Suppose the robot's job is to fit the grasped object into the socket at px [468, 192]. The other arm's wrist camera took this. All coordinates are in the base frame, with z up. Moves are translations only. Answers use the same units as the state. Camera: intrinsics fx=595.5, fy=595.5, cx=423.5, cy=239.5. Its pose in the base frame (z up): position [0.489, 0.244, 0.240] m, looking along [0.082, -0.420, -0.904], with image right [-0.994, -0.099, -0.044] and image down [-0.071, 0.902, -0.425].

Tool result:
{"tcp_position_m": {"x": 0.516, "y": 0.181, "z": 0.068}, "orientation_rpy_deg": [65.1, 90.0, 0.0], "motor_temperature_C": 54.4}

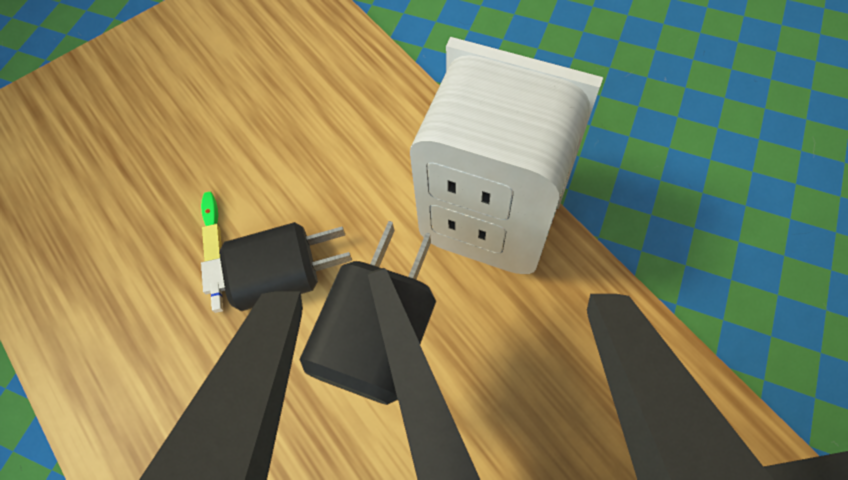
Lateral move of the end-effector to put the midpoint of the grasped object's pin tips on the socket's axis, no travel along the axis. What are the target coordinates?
{"x": 0.506, "y": 0.184, "z": 0.057}
